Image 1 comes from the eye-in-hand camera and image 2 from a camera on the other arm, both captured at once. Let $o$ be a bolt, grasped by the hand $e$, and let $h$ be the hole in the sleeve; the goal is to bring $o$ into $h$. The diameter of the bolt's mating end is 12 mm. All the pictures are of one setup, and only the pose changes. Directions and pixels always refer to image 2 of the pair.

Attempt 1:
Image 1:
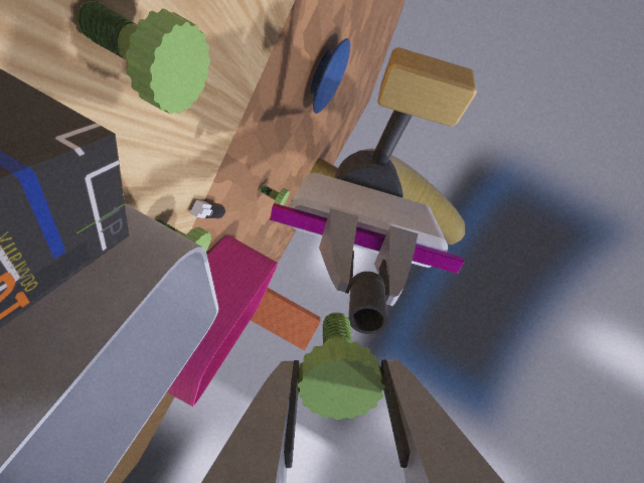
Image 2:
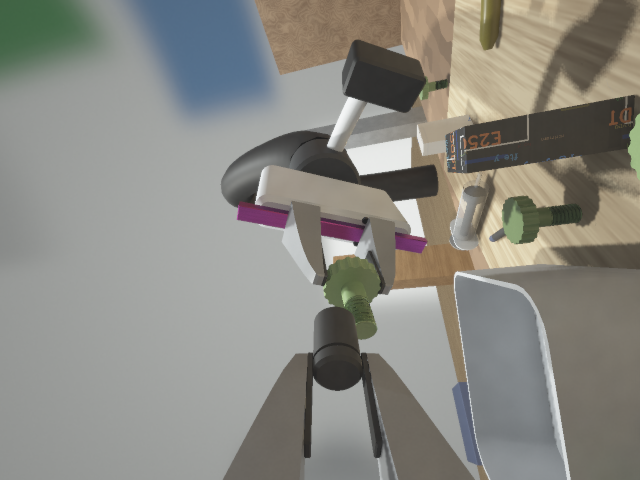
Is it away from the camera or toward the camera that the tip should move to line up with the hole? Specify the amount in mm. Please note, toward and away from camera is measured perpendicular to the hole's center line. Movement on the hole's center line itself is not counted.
7.0 mm toward
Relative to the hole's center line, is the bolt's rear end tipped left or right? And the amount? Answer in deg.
4 degrees left
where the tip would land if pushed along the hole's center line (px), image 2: (364, 333)
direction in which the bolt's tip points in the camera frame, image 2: [0.10, 0.54, -0.84]

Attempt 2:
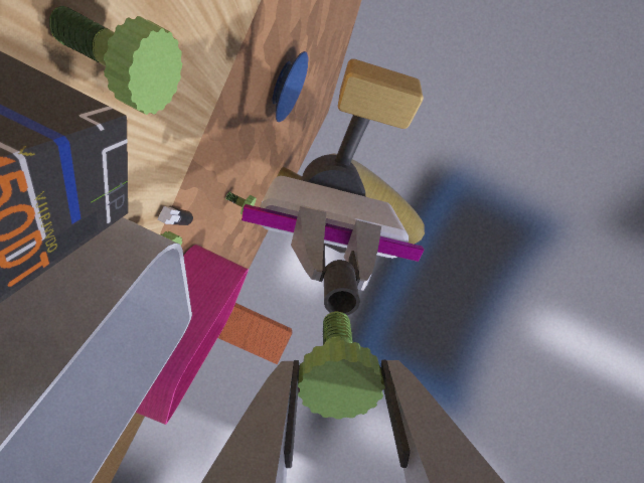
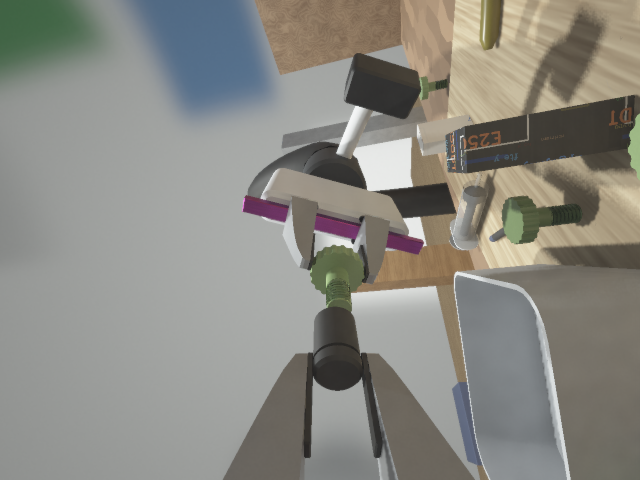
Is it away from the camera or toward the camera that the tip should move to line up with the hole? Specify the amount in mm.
2.1 mm toward
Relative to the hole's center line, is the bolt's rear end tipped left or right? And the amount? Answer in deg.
1 degree right
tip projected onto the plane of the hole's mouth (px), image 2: (341, 326)
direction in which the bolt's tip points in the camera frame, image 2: [-0.01, 0.47, -0.88]

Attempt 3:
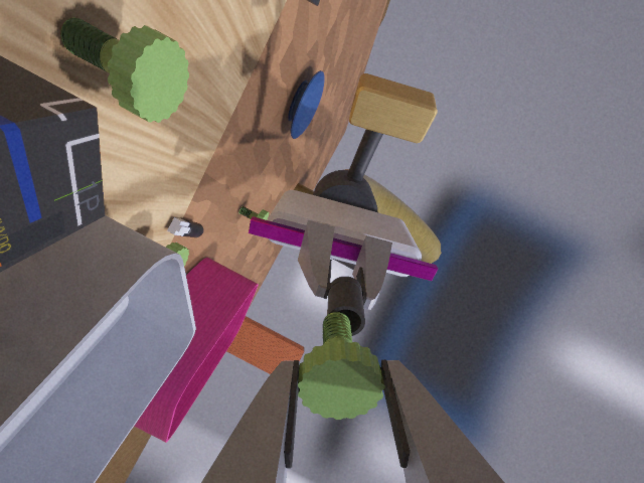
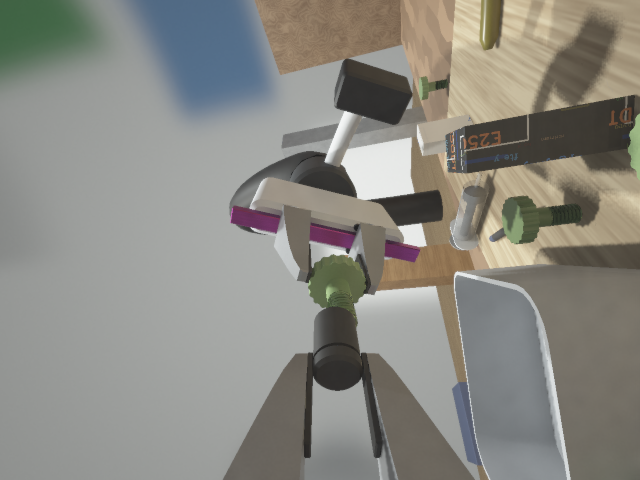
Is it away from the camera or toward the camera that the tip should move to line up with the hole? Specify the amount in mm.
1.6 mm toward
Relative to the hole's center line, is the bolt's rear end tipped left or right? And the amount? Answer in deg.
3 degrees left
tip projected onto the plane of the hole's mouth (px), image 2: (344, 325)
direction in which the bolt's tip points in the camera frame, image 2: [0.06, 0.45, -0.89]

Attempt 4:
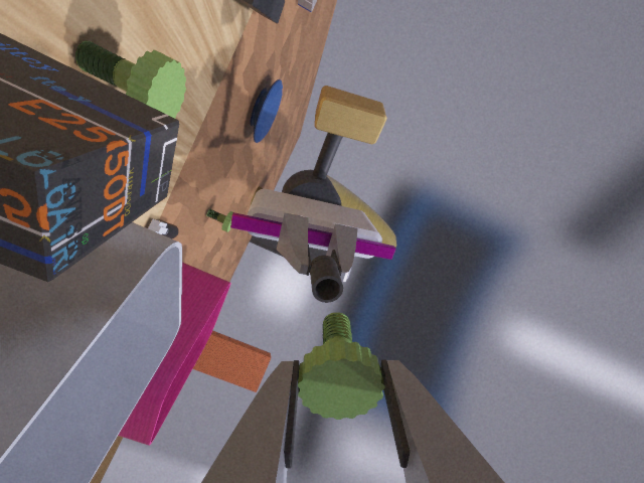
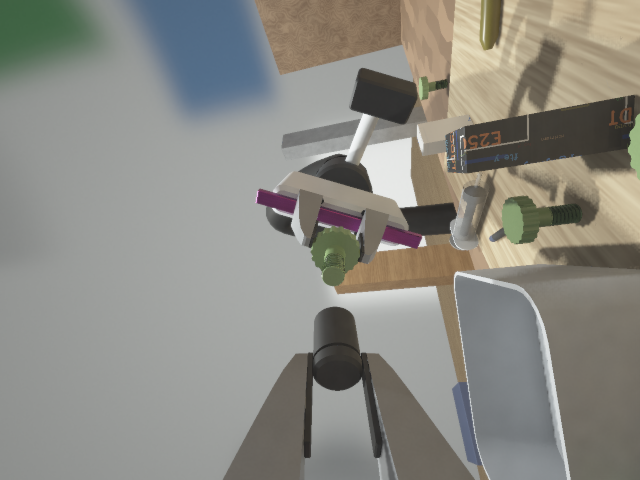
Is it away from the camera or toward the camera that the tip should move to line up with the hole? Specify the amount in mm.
2.9 mm away
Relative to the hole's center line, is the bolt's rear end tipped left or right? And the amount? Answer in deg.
5 degrees right
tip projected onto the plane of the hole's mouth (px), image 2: (336, 317)
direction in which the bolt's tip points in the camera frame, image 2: [-0.09, 0.40, -0.91]
